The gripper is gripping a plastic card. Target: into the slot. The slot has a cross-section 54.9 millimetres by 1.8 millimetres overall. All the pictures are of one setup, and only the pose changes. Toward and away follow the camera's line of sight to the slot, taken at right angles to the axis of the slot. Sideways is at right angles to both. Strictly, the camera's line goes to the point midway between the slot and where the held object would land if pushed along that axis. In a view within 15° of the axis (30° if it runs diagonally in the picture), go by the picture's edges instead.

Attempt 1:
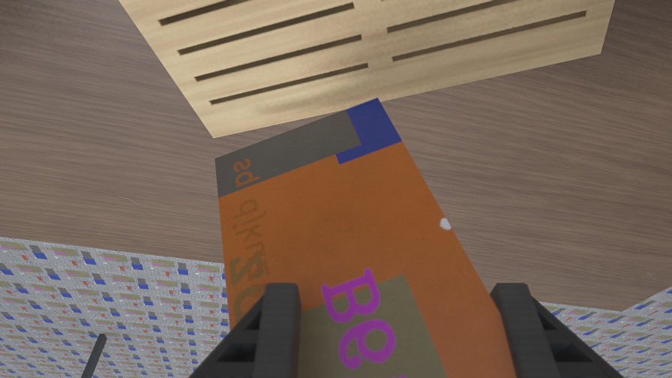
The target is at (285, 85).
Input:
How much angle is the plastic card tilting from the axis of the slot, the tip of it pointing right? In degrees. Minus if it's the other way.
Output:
-16
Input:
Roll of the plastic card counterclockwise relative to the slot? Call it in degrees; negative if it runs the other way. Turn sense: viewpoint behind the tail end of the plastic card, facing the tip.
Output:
-1
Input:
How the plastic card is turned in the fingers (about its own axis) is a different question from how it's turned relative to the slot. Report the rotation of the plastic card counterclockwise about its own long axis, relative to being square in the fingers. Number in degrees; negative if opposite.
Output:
13
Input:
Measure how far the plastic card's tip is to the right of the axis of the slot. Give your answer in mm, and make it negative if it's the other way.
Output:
5

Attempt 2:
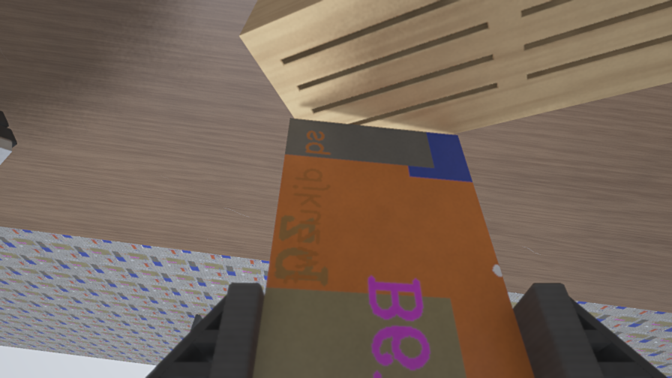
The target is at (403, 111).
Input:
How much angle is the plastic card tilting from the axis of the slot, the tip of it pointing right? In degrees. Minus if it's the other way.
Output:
-6
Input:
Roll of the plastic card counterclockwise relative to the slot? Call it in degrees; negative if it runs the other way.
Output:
-31
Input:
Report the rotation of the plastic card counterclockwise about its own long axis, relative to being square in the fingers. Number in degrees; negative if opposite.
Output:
-7
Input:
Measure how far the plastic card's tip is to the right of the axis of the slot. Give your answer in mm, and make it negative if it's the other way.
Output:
-9

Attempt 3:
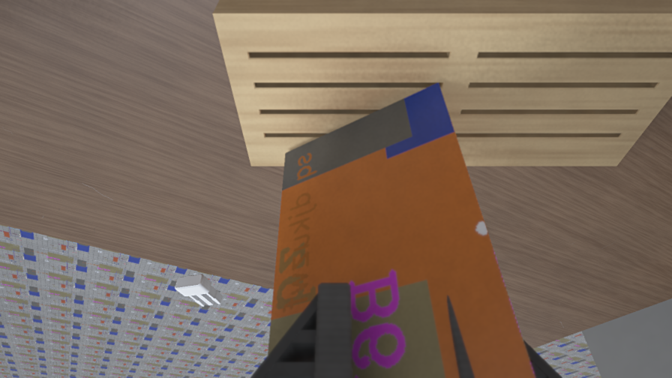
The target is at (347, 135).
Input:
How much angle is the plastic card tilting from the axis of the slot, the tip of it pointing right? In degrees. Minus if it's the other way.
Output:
-2
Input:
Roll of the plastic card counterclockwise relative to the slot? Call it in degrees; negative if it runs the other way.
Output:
30
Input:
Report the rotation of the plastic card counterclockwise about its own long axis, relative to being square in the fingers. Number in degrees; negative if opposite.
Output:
30
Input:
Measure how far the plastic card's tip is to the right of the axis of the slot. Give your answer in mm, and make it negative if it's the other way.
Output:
3

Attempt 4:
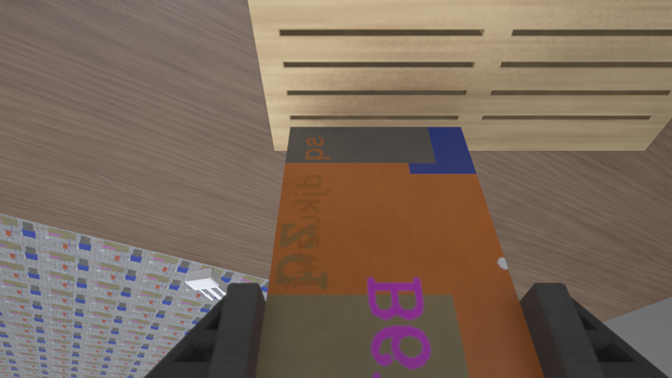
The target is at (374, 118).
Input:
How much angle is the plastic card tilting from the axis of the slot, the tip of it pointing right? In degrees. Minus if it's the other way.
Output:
0
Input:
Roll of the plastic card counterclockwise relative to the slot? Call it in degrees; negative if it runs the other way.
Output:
0
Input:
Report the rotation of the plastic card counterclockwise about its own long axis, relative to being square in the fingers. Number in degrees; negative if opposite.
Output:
0
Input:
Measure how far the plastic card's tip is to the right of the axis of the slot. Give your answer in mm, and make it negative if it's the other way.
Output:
0

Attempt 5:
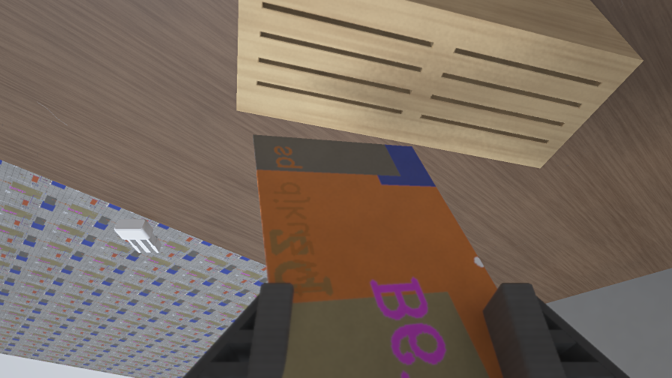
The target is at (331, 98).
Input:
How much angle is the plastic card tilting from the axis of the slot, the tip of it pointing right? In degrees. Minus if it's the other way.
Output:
-14
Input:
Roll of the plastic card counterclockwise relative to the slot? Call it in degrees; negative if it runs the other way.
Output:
-2
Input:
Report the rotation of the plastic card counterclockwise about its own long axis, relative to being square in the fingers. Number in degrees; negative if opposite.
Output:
-15
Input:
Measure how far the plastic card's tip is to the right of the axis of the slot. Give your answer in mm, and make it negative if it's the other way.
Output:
3

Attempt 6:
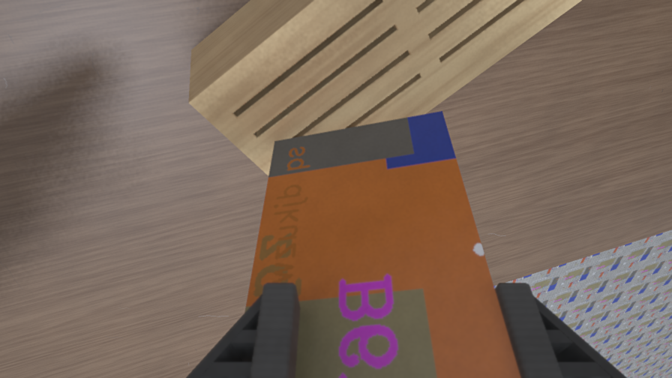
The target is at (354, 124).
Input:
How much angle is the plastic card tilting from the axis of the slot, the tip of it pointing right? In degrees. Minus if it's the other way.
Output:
20
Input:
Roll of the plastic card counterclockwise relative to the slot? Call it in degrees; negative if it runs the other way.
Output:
-18
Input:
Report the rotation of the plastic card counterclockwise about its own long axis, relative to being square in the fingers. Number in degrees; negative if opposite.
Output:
13
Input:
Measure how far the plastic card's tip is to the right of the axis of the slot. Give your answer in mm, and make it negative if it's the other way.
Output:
0

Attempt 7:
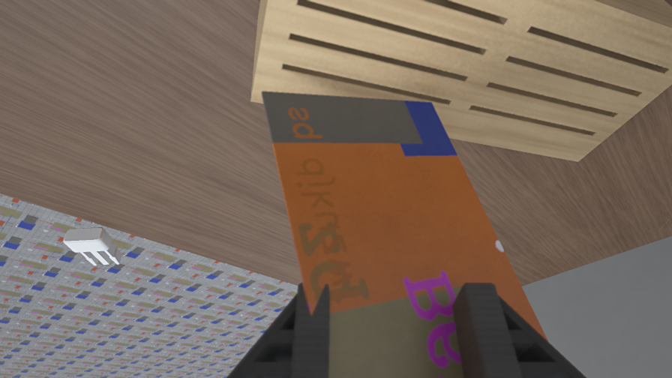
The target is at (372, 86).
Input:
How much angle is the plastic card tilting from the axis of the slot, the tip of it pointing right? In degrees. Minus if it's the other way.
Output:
-8
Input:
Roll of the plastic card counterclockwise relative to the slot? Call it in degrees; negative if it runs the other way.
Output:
-2
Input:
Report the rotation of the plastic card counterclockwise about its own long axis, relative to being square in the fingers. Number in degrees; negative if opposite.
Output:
-21
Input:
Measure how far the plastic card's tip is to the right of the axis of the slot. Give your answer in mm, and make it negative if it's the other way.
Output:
-6

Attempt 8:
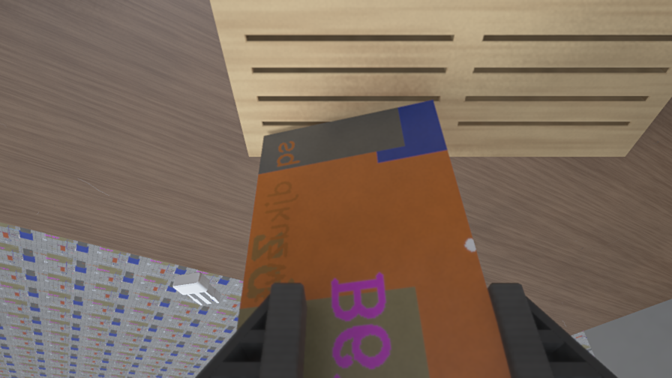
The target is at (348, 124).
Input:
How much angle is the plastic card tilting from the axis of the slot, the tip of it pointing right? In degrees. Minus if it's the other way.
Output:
-2
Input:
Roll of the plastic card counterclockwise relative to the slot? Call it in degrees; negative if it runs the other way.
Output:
14
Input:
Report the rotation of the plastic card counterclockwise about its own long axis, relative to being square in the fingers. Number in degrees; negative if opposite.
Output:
14
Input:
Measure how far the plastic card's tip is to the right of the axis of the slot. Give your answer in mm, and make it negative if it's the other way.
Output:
-1
